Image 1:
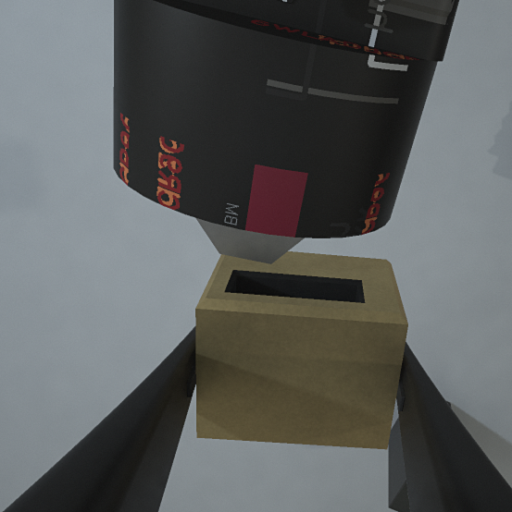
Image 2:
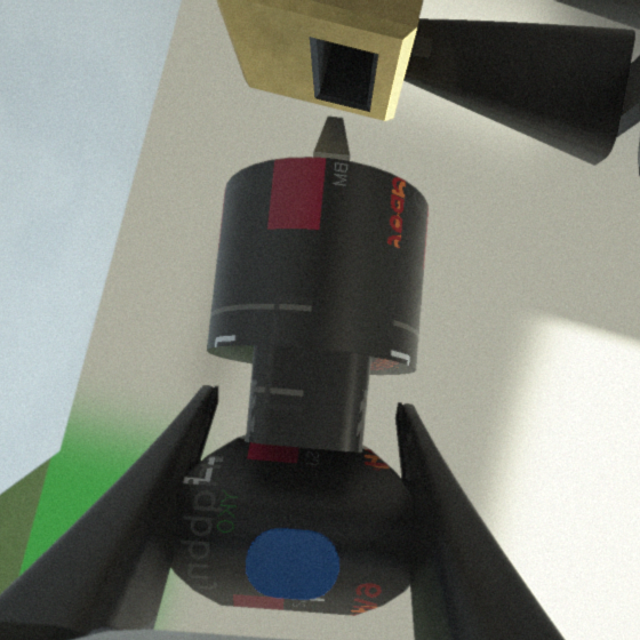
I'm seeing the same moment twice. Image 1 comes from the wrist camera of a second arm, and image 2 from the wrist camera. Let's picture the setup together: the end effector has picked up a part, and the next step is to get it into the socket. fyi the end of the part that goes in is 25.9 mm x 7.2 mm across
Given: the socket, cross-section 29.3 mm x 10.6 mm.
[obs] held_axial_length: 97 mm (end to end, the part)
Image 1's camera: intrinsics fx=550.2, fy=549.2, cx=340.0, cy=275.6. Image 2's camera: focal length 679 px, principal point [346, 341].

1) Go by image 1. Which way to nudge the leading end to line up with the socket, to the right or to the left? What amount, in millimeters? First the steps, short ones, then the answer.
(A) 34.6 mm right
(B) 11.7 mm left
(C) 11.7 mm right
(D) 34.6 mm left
Leading end at [246, 255], socket at [296, 285]
Gap along the axis ≈ 6.5 mm
Pushed straight in, it lands at [245, 281]
Its miss has a component of 50.9 px to the left
Scale that way ≈ 4.34 px/mm
Offset = 50.9 / 4.34 = 11.7 mm
Final answer: C
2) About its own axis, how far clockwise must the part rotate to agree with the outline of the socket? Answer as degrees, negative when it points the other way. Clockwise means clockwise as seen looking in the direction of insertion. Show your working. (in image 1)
Across its leading end, its midline runs from [221, 250] to [272, 260]
Matched to the socket, that would run from [220, 250] to [272, 260]
So it's rolled about 1° clockwise
Final answer: -1
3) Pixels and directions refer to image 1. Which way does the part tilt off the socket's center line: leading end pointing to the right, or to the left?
left
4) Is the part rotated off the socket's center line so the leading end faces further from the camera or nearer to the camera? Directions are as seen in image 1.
further
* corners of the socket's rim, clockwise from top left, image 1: [236, 271], [357, 281], [360, 300], [229, 290]
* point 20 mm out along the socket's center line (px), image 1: [302, 203]
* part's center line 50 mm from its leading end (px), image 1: [282, 20]
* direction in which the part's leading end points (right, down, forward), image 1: [-0.22, 0.83, 0.52]
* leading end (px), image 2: [334, 128]
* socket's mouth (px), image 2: [343, 78]
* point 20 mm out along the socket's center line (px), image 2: [319, 177]
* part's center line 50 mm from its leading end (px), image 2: [312, 358]
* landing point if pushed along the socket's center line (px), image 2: [341, 99]
